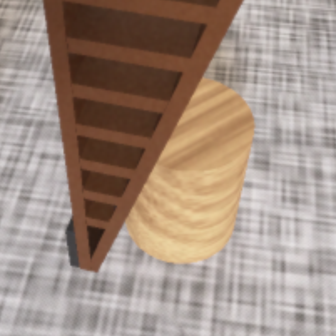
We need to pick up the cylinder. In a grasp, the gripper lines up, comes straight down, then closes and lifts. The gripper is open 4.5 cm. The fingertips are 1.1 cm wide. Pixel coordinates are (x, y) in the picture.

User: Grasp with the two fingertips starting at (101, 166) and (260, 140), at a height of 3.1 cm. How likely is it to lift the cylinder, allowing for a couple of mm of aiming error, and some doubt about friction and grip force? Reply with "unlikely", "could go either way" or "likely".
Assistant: likely
